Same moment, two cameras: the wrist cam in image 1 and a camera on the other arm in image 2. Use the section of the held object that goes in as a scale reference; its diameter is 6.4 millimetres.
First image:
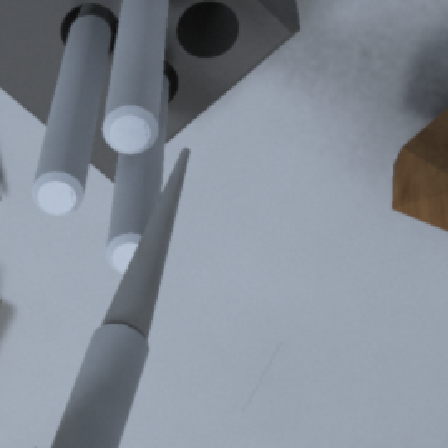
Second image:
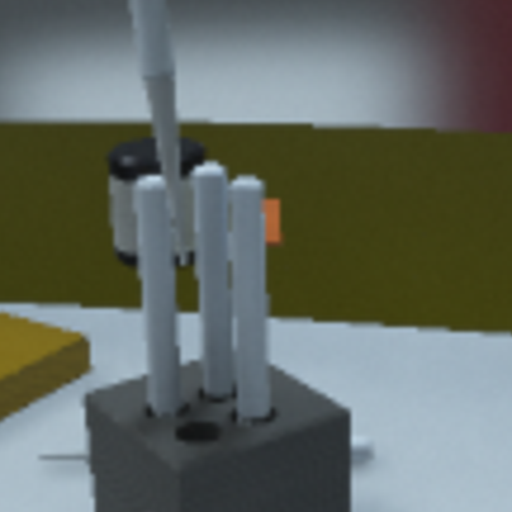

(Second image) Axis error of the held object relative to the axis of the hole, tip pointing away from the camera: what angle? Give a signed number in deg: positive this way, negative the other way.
-12
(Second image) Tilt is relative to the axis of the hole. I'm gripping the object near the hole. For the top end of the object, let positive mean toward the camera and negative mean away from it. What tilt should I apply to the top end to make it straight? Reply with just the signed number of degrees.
12
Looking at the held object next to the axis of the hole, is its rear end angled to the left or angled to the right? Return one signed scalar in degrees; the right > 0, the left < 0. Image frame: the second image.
-4
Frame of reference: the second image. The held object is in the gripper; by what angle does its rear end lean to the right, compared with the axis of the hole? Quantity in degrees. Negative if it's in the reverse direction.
-4
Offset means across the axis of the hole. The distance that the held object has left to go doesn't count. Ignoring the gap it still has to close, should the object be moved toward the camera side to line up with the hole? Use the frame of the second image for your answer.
Yes
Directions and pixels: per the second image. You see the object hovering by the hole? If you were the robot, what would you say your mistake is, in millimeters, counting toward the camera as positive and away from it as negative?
-3 mm
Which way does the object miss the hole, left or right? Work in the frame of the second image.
left
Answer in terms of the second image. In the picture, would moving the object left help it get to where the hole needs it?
No
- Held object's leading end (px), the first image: [186, 150]
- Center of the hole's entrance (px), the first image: [207, 30]
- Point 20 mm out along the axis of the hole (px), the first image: [207, 81]
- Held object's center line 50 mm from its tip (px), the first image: [101, 398]
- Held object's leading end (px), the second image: [184, 265]
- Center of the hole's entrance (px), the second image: [199, 432]
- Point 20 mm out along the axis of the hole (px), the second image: [194, 350]
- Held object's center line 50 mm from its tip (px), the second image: [152, 32]
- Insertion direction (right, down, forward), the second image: [0.05, 0.89, 0.45]
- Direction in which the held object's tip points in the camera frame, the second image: [0.13, 0.96, 0.25]
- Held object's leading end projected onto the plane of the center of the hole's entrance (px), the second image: [193, 425]
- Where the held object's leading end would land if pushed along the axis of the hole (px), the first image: [190, 41]
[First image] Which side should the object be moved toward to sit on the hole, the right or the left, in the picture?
right
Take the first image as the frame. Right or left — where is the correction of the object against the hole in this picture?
Right
